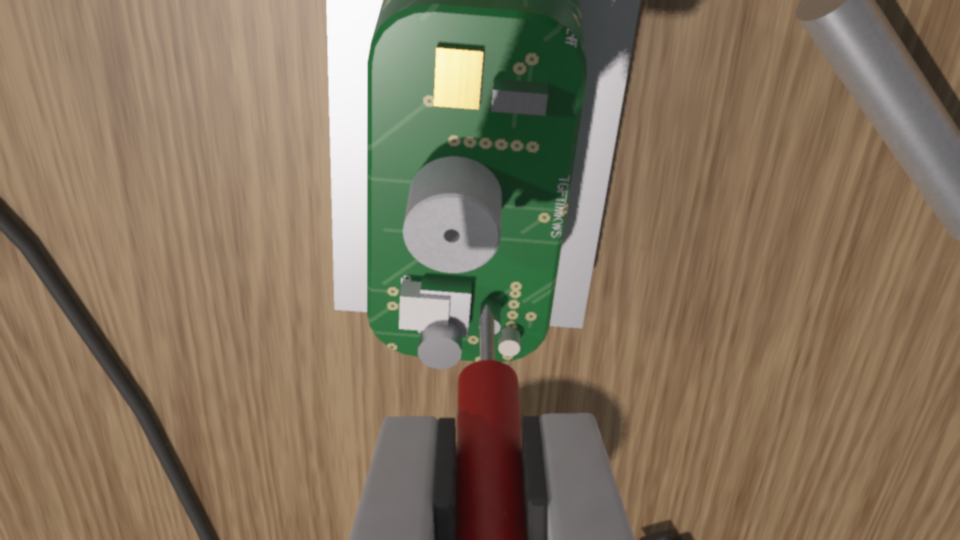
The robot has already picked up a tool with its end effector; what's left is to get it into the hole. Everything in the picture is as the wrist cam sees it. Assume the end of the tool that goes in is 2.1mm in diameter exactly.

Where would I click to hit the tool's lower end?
(486, 305)
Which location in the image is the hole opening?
(451, 235)
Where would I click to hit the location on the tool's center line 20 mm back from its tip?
(488, 404)
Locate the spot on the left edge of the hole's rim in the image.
(443, 235)
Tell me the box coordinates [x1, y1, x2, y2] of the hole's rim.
[443, 229, 459, 242]
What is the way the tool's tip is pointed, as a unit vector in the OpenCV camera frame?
[-0.01, -0.62, 0.79]
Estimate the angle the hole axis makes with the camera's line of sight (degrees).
36°
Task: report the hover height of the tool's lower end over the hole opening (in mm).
7.0 mm
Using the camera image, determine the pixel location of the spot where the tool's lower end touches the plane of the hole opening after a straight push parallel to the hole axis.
(487, 276)
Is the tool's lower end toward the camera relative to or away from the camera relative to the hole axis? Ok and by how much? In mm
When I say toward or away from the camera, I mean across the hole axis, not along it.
away, 7.1 mm
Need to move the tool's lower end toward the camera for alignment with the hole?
yes
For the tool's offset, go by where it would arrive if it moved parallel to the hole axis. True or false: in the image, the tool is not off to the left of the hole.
True
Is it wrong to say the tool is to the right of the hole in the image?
No
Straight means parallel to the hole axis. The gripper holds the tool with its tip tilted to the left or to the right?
The tip is tilted to the left.
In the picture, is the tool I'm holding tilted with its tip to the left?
Yes
